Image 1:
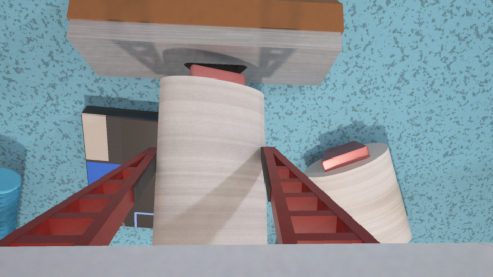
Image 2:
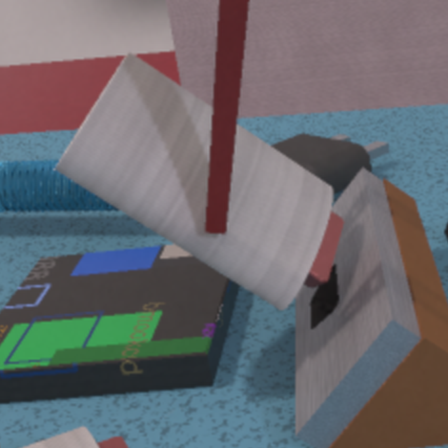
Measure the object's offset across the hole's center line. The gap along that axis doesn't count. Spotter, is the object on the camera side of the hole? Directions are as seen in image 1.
Yes

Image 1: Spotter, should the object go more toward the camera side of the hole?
No

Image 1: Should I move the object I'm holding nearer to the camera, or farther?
I should move it farther.

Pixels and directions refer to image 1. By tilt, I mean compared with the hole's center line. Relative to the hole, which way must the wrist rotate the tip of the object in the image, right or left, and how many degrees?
Right, 2 degrees

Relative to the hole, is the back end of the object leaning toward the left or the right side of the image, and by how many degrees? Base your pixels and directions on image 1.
Toward the right side, 2 degrees

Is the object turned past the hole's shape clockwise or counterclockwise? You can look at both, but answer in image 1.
clockwise

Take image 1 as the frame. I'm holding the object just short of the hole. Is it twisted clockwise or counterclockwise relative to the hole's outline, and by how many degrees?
Clockwise, 25 degrees.

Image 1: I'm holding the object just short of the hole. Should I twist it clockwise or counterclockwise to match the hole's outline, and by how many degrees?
Counterclockwise, 25 degrees.
